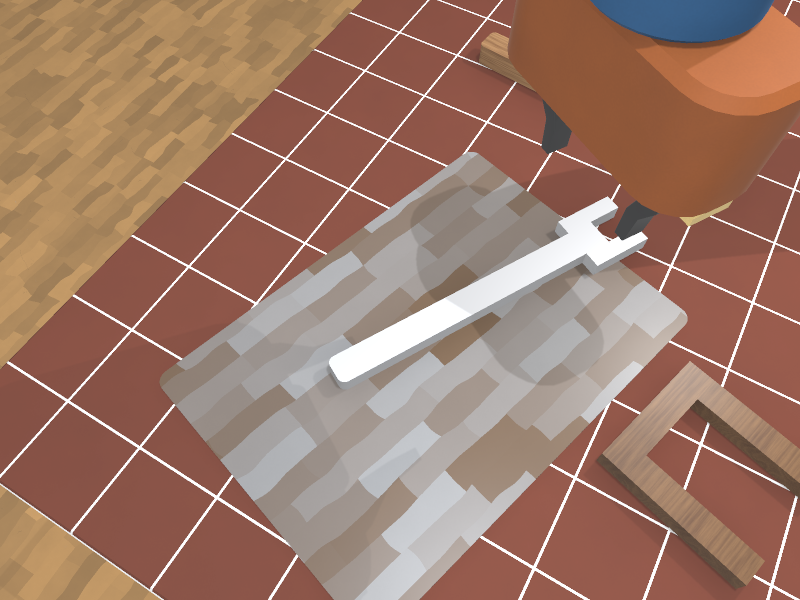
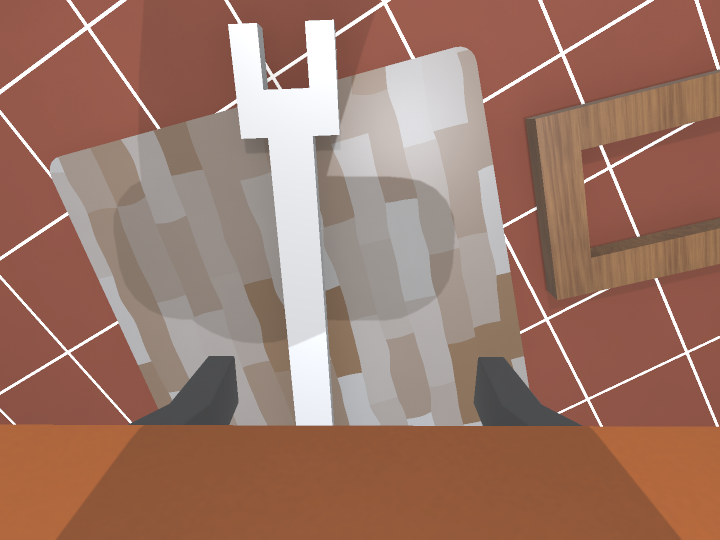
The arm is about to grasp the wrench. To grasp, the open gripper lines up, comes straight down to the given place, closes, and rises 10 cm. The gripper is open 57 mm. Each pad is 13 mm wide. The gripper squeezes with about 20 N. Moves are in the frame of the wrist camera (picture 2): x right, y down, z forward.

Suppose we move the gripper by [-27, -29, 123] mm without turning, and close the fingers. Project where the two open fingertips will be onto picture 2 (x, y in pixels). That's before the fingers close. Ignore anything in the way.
[248, 264] and [361, 264]

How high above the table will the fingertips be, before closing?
6 mm

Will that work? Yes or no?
Yes
